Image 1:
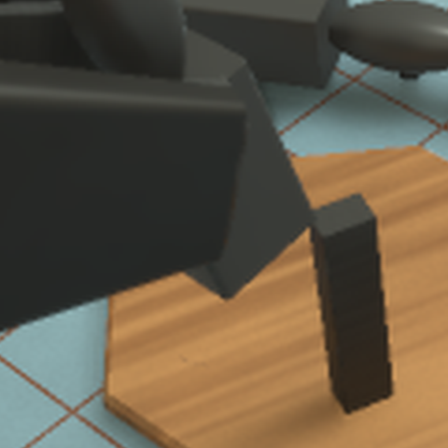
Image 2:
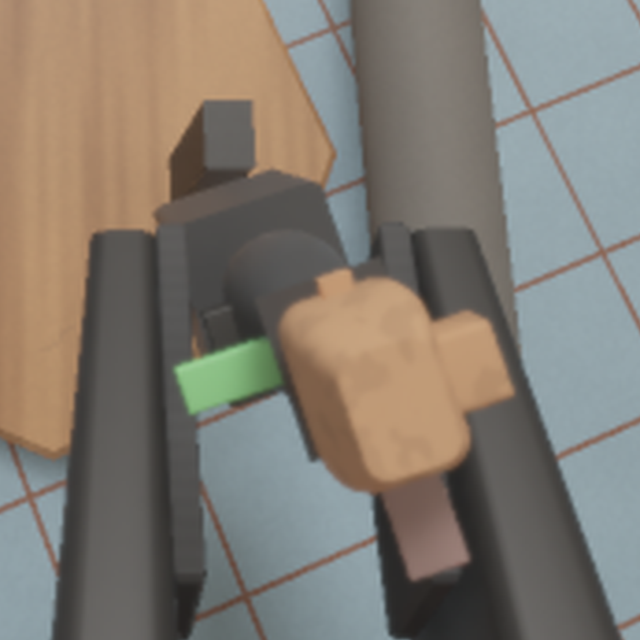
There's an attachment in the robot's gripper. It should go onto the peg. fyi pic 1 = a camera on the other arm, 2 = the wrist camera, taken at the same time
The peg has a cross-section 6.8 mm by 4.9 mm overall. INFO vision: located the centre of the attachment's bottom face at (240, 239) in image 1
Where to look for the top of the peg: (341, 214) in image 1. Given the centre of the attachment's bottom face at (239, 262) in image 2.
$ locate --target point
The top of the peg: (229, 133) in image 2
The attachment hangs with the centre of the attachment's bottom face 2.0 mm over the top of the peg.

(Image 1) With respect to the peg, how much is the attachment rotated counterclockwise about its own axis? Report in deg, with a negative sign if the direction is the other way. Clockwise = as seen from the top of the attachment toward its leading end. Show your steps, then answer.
Across its leading end, its midline runs from (194, 281) to (285, 198)
Matched to the peg, that would run from (184, 271) to (295, 208)
So it's rolled about 18° counterclockwise
So: 18

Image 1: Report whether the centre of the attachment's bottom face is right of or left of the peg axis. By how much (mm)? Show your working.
Leading end at (240, 239), peg at (341, 214)
Gap along the axis ≈ 2.0 mm
Pushed straight on, it lands at (242, 252)
Its miss has a component of 103.6 px left
Scale that way ≈ 8.75 px/mm
Offset = 103.6 / 8.75 = 11.8 mm
So: Left, 11.8 mm

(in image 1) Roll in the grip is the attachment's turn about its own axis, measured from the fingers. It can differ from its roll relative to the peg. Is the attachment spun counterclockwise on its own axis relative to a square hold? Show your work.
Across its leading end, its midline runs from (194, 281) to (285, 198)
Square in the fingers, that would run from (184, 271) to (295, 207)
So it's rolled about 18° counterclockwise
So: Yes

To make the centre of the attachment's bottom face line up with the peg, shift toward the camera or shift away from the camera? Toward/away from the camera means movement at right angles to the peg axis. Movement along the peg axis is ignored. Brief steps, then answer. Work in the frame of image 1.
Image 1: leading end at (240, 239), peg at (341, 214)
Image 2: leading end at (239, 262), peg at (229, 133)
Let g be the gap along the axis, d the offset away from image 1's camera, and s the offset to the right in image 1
s ≈ -11.8 mm
In image 1 it looks -1.4 mm out along the axis: 0.74 g + 0.67 d + 0.02 s = -1.4
In image 2 it looks 7.8 mm across the axis (right is positive): -0.94 d - 0.35 s = 7.8
Solving: g = 2.0 mm, d = -3.9 mm
So: Away

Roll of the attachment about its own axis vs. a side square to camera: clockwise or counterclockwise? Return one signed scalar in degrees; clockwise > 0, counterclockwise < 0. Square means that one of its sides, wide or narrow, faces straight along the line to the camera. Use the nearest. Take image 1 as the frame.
-22

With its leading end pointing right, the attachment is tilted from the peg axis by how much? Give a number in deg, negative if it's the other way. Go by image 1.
12

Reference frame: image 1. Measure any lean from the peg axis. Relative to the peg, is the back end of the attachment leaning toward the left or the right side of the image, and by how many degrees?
Toward the left side, 12 degrees

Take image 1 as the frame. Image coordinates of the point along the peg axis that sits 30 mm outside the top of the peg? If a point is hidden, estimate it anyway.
(315, 0)

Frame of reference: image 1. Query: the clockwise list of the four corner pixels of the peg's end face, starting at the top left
(305, 212), (359, 191), (377, 216), (323, 237)

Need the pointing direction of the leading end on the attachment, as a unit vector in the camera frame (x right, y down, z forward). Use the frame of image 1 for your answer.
[0.31, 0.60, 0.73]

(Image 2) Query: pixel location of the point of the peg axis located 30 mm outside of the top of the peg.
(284, 59)

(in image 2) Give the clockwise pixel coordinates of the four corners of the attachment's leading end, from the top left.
(150, 208), (278, 165), (329, 316), (200, 359)

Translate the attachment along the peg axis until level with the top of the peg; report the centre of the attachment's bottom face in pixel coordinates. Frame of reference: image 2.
(236, 264)
